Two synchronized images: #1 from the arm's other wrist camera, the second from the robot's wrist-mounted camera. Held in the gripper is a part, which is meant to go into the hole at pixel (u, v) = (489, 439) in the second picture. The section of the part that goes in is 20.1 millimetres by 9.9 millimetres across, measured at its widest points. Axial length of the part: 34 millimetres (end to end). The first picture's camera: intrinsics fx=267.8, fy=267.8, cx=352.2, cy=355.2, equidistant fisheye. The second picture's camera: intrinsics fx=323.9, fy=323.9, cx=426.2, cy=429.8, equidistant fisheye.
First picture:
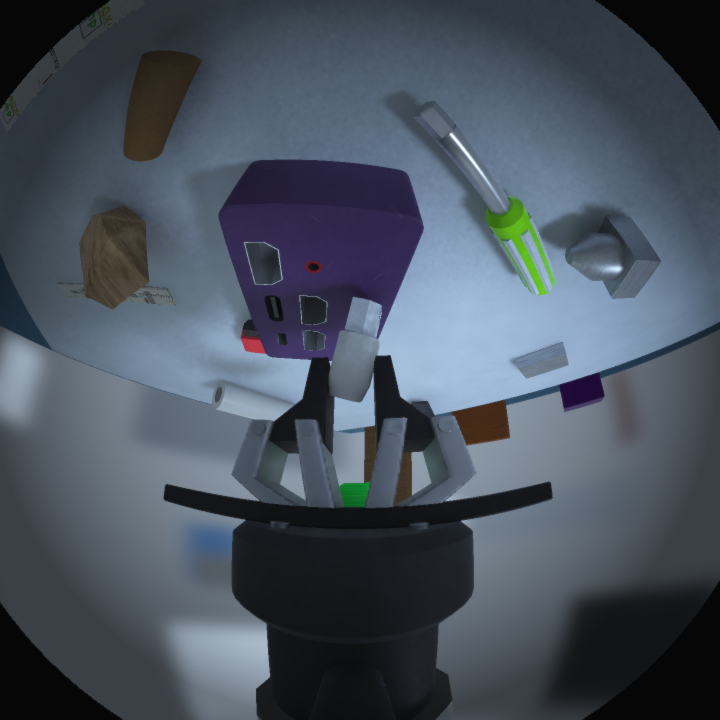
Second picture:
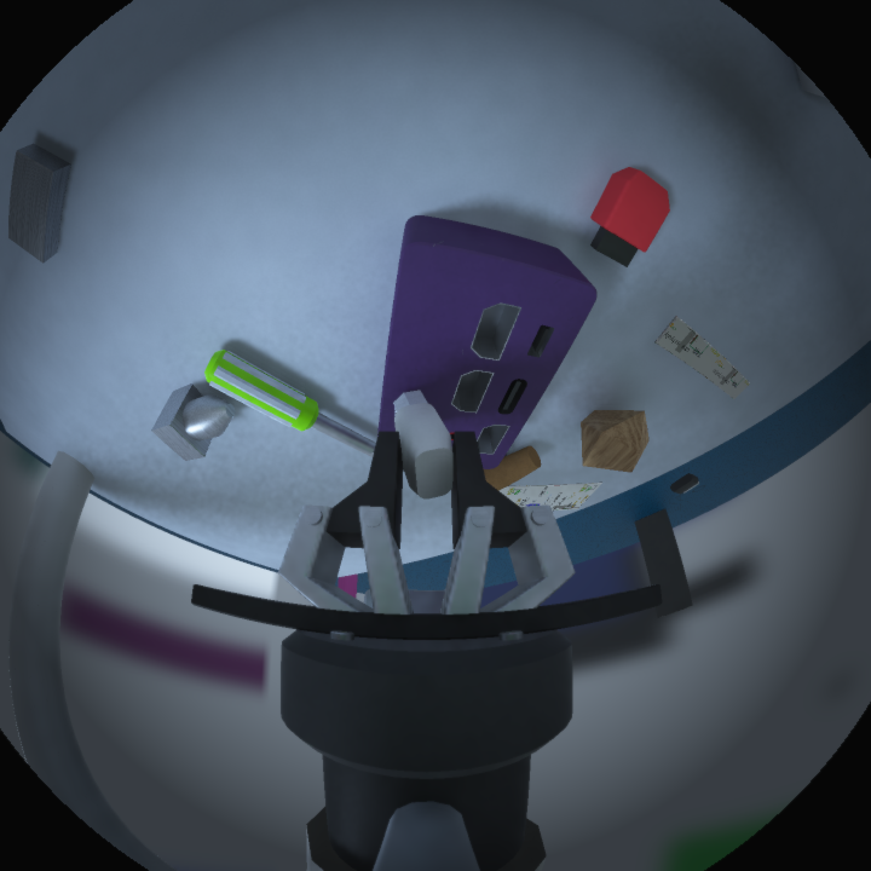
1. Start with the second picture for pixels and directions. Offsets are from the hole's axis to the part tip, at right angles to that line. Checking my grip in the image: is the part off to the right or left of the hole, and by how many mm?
Left, 31.4 mm
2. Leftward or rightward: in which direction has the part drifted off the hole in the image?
Leftward
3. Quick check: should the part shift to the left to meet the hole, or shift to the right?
It should shift to the right.
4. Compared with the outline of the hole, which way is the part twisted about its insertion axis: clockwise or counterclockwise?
It's twisted counterclockwise.
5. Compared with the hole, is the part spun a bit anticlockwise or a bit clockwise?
anticlockwise
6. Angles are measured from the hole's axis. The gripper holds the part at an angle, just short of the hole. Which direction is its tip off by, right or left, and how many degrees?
Left, 16 degrees
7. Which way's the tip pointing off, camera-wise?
Away from the camera.
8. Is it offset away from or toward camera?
Toward
